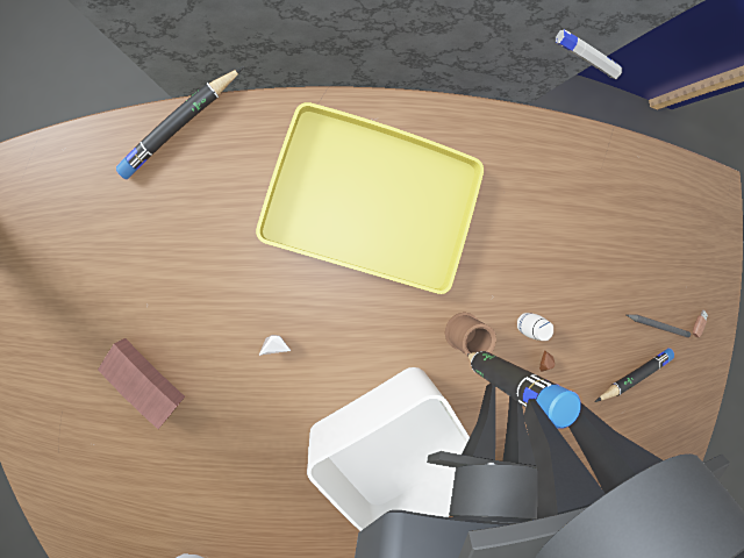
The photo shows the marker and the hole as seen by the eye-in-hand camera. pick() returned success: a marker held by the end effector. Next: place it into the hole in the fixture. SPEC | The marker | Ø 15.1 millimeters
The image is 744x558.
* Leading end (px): (468, 354)
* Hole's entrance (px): (480, 342)
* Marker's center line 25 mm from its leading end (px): (479, 361)
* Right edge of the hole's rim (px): (492, 341)
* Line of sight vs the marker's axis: 20°
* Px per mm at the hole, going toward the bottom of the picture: 1.3
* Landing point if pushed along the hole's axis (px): (466, 352)
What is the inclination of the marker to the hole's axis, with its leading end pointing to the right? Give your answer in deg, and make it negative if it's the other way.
5
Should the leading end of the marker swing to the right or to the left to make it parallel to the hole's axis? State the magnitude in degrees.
5° left
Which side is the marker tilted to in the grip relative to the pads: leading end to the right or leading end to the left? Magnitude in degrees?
1° left
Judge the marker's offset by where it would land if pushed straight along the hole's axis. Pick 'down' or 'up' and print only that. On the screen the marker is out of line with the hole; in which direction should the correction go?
up
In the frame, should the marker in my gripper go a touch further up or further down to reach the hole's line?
up
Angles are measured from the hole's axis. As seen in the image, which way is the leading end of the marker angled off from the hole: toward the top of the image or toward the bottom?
bottom
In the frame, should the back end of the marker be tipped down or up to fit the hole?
down
